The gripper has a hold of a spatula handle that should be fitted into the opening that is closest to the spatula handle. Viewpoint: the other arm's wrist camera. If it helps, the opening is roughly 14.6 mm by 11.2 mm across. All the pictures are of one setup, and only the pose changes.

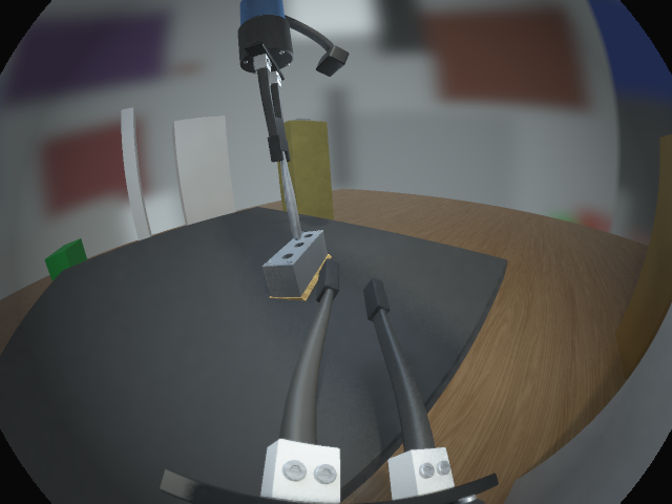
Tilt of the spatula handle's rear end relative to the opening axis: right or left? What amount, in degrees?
0°
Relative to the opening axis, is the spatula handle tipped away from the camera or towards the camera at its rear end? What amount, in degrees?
0°
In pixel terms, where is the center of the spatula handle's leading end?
(298, 239)

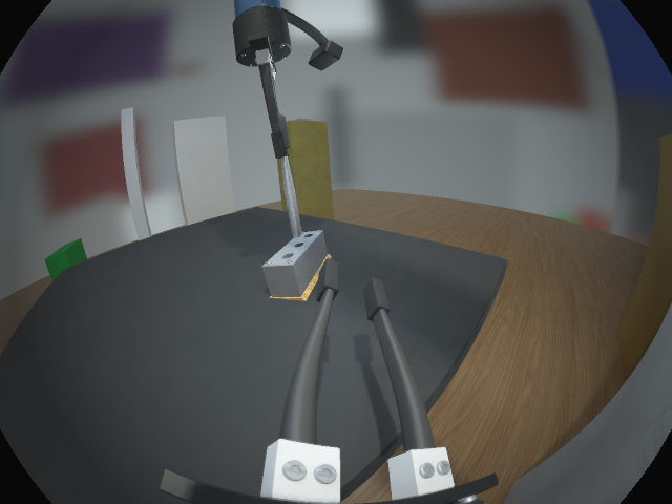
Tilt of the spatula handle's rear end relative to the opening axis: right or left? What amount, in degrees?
2° right
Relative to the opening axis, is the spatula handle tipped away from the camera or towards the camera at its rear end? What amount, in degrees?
3° away
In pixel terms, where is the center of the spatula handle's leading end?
(297, 236)

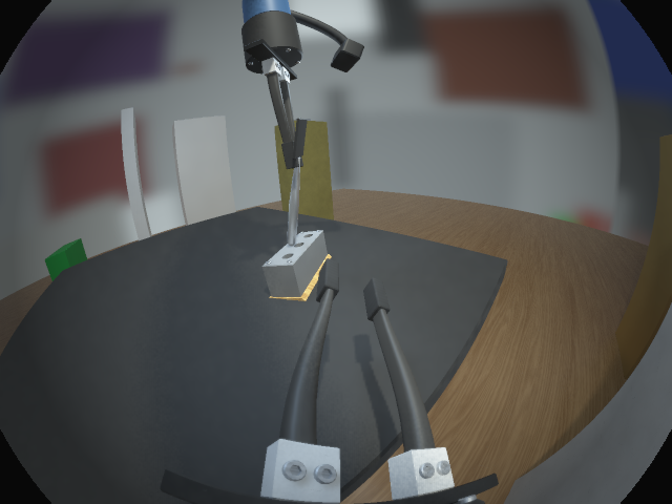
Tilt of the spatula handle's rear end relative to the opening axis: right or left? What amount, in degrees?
14° right
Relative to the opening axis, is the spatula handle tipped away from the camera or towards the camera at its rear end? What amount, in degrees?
14° towards
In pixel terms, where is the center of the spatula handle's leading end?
(291, 244)
